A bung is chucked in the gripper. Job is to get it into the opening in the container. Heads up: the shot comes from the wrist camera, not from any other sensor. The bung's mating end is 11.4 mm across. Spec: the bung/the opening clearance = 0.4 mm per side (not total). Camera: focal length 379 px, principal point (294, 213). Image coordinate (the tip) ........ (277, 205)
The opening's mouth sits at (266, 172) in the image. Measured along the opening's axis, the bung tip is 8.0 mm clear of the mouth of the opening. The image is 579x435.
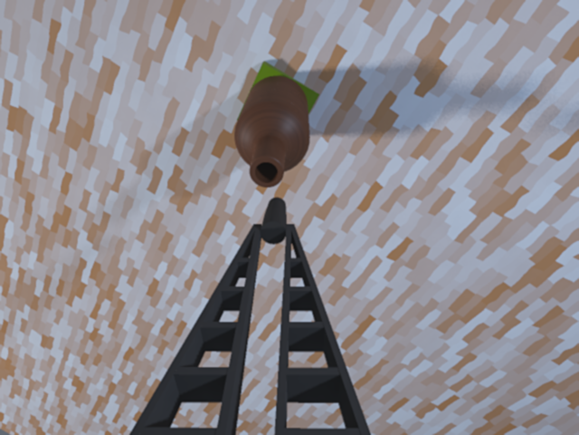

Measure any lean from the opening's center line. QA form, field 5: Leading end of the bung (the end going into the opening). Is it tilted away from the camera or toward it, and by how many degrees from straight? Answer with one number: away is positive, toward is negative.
5.3°

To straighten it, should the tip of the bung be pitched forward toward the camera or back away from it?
The tip should be pitched forward toward the camera.

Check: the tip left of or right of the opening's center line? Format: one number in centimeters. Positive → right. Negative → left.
+0.8

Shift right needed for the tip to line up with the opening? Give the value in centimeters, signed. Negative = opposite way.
-0.8

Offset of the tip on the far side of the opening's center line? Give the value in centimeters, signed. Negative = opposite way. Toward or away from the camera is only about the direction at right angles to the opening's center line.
+1.4

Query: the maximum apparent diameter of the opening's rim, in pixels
23

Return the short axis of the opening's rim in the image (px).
21

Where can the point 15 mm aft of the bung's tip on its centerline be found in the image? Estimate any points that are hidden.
(275, 218)

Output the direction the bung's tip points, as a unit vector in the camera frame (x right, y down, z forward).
[0.02, -0.45, 0.89]

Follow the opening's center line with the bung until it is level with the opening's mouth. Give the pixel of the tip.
(277, 197)
